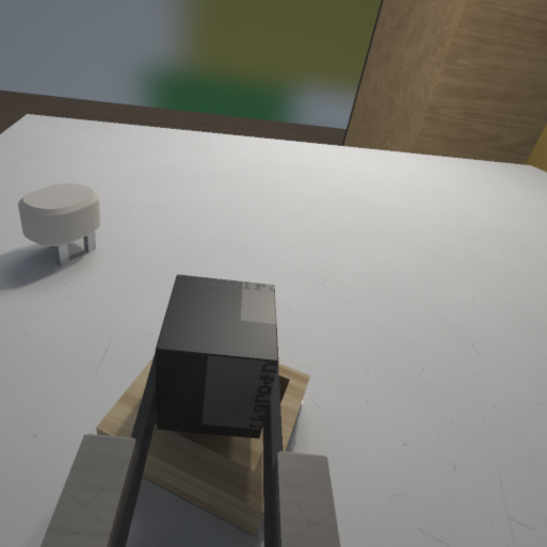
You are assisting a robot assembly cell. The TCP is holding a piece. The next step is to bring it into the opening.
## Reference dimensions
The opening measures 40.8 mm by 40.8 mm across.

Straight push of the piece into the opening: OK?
No. Twist the piece 21 degrees clockwise, as seen from its tail end. Shift the piece 4.5 mm to the right. Then slide it straight in.
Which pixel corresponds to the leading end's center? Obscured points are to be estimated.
(213, 391)
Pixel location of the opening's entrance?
(224, 398)
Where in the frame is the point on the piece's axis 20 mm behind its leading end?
(217, 356)
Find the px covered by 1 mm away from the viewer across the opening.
2.3
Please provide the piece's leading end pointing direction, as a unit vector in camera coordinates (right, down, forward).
[-0.12, 0.81, 0.57]
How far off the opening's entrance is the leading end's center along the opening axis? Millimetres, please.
1.6 mm
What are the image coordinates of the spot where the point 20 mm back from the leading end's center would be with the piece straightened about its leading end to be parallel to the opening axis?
(217, 356)
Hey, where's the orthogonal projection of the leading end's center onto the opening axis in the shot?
(224, 395)
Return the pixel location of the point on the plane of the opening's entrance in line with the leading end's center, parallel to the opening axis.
(213, 393)
